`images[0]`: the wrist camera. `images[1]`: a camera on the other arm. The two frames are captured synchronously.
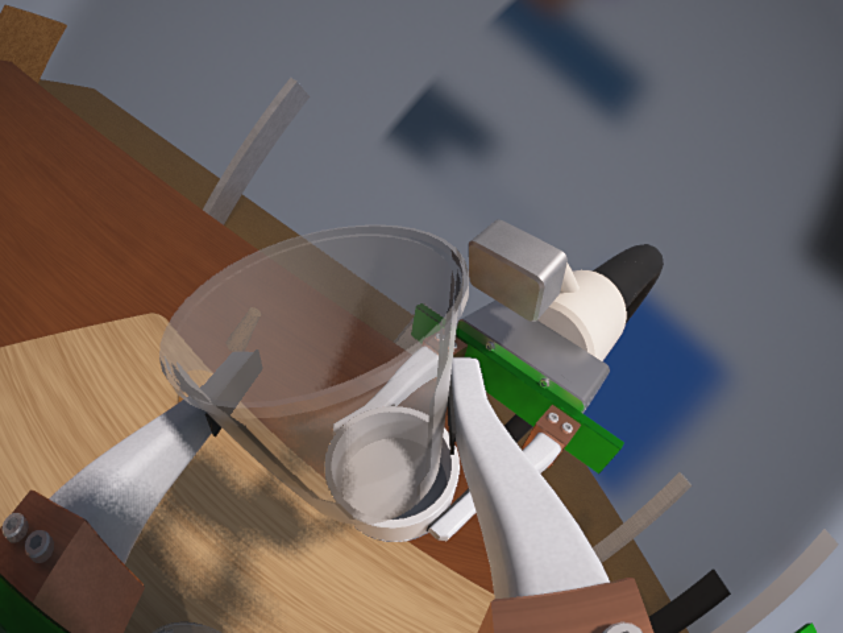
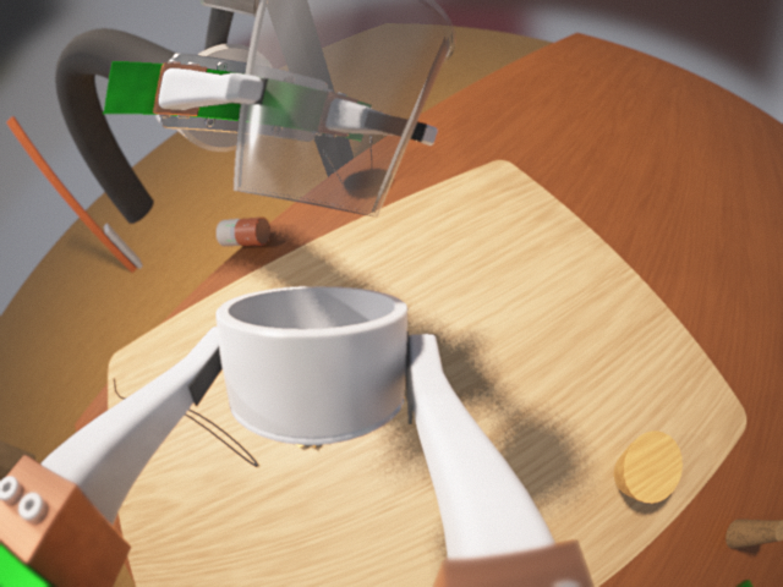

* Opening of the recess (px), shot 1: (391, 462)
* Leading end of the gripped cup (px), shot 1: (367, 459)
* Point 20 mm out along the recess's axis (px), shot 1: (387, 436)
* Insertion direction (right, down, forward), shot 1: [-0.01, 0.72, 0.69]
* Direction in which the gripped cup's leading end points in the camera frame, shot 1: [0.12, 0.82, 0.56]
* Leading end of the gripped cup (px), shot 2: (305, 202)
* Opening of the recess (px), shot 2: (311, 303)
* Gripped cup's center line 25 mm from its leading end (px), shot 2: (326, 117)
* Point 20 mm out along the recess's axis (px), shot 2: (310, 224)
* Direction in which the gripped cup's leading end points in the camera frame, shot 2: [-0.23, 0.95, 0.22]
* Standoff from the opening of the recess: 0.0262 m
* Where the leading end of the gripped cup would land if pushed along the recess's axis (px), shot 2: (306, 294)
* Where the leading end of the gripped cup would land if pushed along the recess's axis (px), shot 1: (375, 489)
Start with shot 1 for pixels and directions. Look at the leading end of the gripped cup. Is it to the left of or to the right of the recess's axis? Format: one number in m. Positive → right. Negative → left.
-0.0073
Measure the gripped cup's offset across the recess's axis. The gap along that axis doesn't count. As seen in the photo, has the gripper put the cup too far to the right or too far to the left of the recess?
It has put it too far to the left.
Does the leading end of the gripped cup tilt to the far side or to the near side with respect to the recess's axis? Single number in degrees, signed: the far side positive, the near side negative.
-11
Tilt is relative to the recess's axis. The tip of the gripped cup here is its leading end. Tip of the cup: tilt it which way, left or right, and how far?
5° to the left
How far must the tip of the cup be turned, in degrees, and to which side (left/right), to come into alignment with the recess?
5 degrees, left
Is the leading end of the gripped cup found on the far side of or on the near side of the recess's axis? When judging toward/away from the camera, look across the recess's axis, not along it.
Near side
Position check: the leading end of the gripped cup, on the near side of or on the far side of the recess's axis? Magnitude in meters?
0.0094 m to the near side
